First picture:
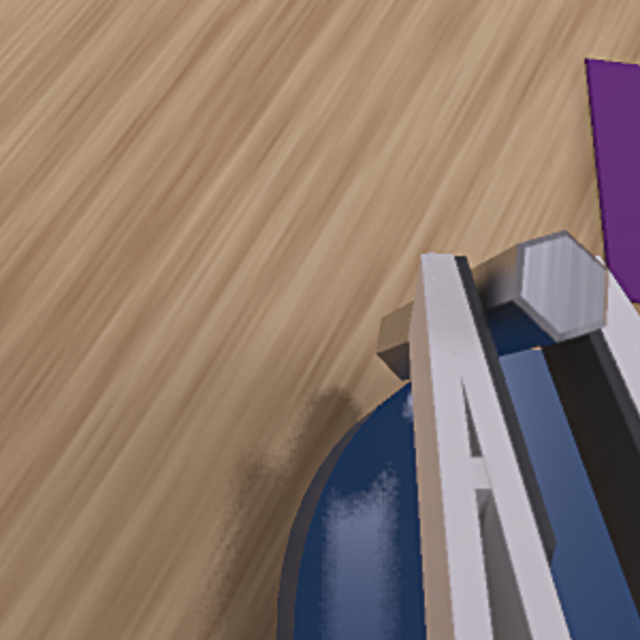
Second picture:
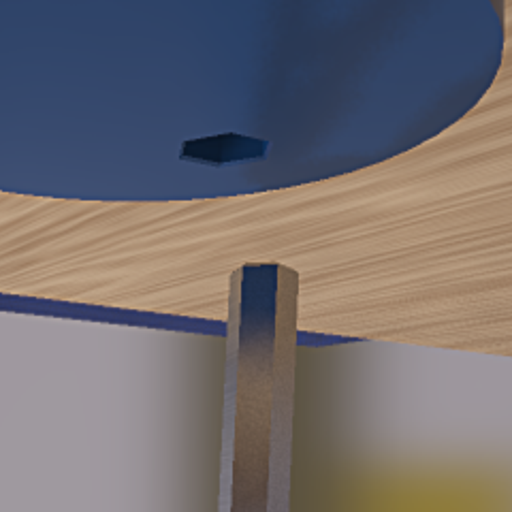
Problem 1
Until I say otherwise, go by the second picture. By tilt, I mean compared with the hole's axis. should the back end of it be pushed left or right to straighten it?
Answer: right

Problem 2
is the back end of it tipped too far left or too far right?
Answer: left

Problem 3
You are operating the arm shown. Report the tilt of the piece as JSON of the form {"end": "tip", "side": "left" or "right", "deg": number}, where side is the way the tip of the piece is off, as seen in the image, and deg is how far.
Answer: {"end": "tip", "side": "right", "deg": 2}

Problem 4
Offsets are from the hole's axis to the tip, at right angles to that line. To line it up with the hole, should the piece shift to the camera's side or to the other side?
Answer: the camera's side

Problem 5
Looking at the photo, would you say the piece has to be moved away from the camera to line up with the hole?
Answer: No

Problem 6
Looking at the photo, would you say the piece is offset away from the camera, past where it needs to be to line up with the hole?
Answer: Yes

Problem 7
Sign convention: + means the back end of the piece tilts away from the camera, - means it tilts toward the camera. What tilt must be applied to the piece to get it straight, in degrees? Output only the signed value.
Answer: +5

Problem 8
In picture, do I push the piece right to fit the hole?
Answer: No
